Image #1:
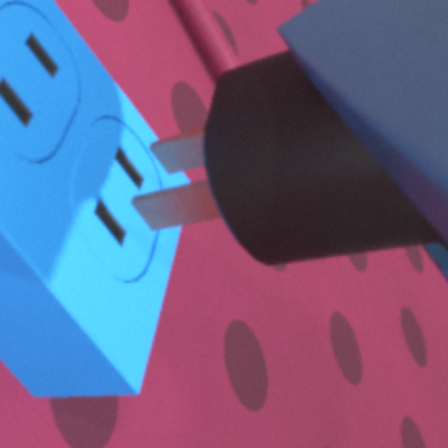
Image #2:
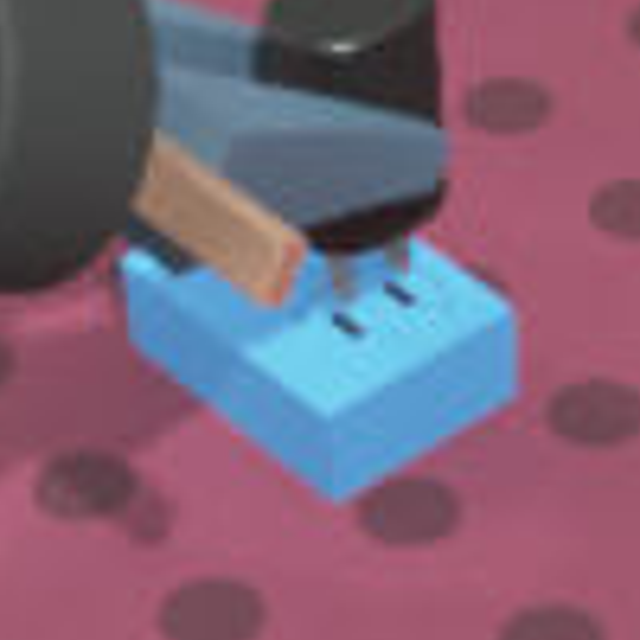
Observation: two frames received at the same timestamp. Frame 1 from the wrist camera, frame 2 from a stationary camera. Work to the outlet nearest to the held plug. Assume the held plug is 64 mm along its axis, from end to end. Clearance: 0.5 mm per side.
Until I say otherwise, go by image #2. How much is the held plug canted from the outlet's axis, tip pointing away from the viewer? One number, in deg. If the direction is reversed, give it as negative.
0

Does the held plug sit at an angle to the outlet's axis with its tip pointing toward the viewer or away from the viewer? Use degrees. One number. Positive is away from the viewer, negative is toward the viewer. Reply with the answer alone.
0

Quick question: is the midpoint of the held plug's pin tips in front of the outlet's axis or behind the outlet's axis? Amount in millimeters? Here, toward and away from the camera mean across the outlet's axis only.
0.3 mm behind

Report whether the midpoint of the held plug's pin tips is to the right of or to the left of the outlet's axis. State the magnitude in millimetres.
0.3 mm left

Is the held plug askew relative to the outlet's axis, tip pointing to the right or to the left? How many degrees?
0°
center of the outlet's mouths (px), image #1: x=120, y=194
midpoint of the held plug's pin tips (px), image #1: x=149, y=185
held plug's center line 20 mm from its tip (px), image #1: x=263, y=158
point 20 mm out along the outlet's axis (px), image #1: x=226, y=168
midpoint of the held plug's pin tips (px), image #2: x=370, y=283
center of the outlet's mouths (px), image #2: x=373, y=310
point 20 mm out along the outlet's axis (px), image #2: x=367, y=225
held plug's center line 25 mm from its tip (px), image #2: x=362, y=175
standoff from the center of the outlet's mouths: 6.2 mm
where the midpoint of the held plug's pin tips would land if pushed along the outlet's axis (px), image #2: x=372, y=309
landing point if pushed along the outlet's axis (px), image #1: x=119, y=193
